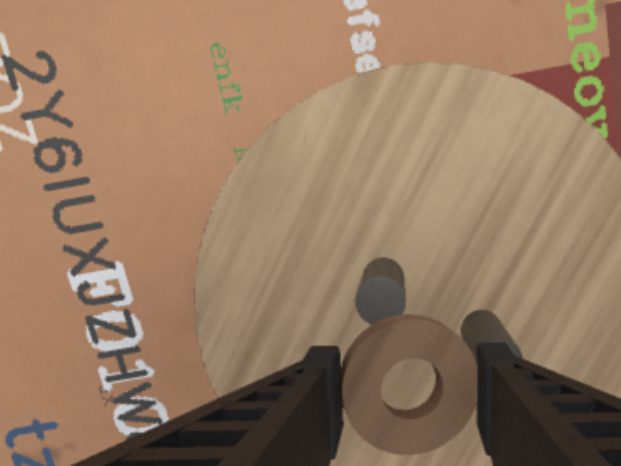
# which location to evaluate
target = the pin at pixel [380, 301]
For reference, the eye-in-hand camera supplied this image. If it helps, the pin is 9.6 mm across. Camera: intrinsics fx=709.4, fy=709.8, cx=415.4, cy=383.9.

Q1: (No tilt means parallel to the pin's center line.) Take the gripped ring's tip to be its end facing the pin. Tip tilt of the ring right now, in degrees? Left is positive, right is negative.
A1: +10.8°

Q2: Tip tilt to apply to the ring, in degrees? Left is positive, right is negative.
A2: -10.8°

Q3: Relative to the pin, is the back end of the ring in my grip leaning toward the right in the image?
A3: Yes

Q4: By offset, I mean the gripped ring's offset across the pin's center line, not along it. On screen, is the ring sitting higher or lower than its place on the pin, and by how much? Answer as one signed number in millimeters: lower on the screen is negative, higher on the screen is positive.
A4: -10 mm

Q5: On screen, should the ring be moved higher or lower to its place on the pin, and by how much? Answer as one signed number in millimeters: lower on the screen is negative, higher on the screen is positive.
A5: +10 mm

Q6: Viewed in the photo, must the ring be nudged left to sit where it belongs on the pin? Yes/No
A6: Yes

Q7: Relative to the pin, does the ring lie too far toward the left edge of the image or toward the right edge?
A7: It lies too far toward the right edge.

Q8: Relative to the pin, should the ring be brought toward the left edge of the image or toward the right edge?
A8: It should be brought toward the left edge.
